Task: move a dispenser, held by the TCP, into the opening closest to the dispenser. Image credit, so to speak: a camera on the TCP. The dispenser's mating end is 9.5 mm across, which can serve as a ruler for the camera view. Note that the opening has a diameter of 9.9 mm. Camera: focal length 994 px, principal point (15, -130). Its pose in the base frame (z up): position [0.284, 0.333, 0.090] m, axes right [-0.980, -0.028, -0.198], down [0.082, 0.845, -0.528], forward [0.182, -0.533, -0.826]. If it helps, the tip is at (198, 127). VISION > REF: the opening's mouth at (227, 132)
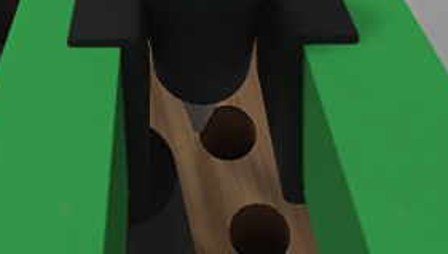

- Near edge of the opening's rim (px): (230, 160)
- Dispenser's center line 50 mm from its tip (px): (201, 42)
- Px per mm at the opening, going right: 5.8
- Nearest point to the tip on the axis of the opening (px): (227, 127)
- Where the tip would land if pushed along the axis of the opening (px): (199, 131)
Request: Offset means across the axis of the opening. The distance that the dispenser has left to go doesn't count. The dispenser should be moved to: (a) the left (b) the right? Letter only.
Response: b
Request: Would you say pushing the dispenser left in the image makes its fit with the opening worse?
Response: Yes
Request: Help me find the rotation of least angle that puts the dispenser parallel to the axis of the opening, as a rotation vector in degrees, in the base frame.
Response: [6, 3, 0]
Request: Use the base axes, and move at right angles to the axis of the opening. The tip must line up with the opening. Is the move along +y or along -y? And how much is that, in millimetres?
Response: +y, 0.3 mm
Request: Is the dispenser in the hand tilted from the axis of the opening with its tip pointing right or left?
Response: Left
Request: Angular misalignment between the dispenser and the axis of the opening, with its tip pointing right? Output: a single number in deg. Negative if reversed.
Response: -2.5
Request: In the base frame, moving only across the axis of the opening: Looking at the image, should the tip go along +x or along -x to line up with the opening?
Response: -x
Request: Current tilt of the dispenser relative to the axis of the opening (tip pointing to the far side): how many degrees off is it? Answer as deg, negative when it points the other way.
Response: 5.7
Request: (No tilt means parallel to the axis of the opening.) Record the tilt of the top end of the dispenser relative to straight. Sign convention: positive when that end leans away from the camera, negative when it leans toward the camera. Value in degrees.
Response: -5.7°
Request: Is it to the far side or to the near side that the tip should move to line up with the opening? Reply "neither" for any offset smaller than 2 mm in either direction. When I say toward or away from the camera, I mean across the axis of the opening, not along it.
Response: neither
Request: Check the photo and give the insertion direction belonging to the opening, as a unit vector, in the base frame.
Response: [0.00, 0.00, -1.00]
